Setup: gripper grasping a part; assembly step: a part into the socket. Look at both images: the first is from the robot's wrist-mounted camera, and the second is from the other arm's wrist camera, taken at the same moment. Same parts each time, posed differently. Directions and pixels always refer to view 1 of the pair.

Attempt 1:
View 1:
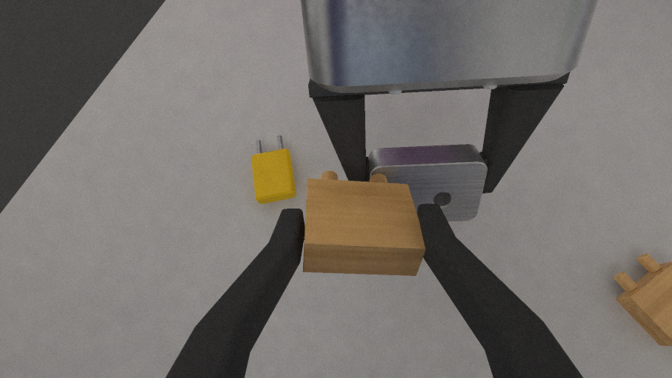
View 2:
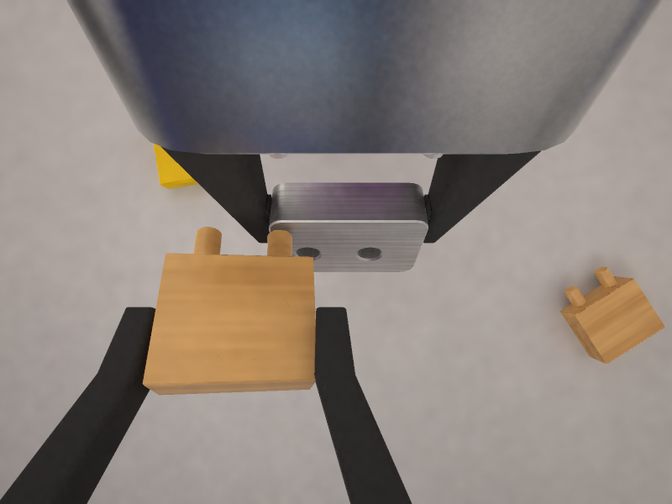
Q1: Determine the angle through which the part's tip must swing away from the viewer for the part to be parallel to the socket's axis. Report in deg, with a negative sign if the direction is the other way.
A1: 3
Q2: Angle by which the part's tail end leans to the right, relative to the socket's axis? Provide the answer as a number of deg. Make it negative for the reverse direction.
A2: 3
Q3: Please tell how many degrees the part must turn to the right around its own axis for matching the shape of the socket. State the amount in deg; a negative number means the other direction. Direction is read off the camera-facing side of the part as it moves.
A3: -10
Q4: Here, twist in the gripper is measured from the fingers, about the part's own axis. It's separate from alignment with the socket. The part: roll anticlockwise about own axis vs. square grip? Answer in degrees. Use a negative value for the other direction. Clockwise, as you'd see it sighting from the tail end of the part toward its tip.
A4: -10

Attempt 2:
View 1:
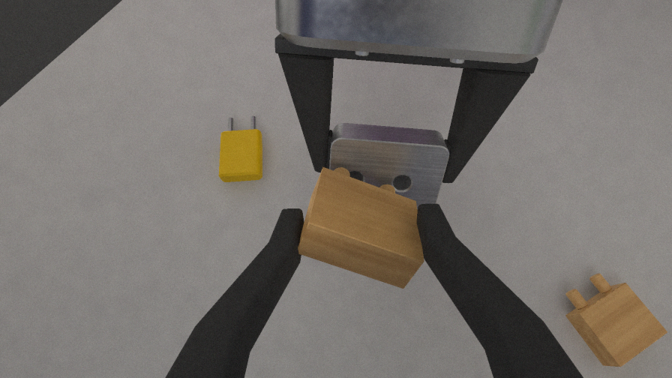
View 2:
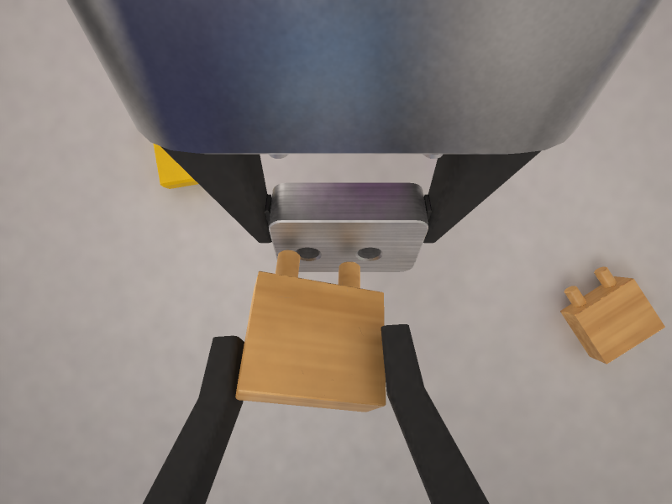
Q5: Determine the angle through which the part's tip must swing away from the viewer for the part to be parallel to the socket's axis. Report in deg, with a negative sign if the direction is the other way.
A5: 0
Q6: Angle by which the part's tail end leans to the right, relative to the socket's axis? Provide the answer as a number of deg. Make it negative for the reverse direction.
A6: -3
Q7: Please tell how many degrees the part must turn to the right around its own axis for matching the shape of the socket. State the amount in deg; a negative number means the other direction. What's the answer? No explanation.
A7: -16
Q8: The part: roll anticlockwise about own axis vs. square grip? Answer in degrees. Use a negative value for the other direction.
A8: -24
